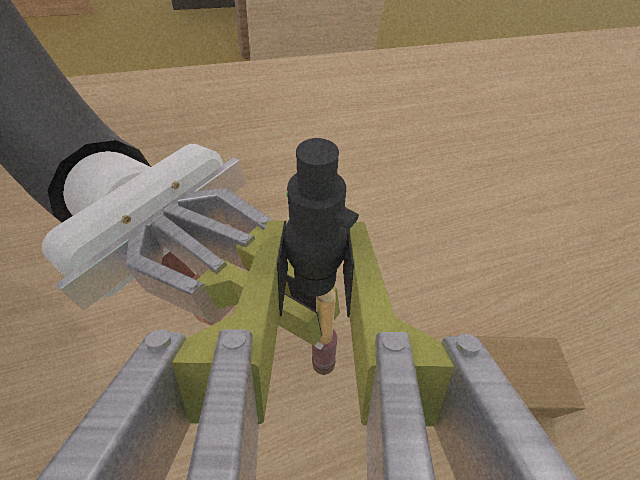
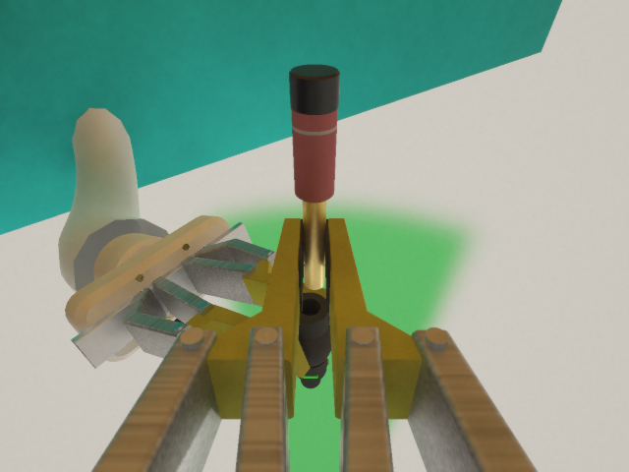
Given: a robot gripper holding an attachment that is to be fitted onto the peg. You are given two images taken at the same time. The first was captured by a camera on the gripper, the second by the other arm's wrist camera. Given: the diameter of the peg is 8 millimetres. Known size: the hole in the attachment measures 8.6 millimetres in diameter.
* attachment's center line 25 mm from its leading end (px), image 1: (315,237)
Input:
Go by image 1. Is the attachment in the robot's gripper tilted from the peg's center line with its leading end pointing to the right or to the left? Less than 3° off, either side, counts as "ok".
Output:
ok
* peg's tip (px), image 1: (325,293)
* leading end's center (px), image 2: (309,306)
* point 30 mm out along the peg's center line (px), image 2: (314,329)
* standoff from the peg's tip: 10 mm
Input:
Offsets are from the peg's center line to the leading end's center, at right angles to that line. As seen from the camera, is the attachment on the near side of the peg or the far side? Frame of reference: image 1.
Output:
far
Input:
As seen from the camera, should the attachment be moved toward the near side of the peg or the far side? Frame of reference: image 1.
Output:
near
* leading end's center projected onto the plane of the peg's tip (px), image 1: (315,291)
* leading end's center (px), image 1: (315,278)
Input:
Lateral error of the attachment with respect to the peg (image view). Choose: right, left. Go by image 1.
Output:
Left
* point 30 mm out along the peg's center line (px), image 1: (327,247)
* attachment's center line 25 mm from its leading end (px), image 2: (310,341)
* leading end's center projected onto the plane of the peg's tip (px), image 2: (309,290)
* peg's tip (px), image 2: (314,283)
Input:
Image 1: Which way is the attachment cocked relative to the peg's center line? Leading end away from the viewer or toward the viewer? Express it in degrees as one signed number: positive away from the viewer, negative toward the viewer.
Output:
1
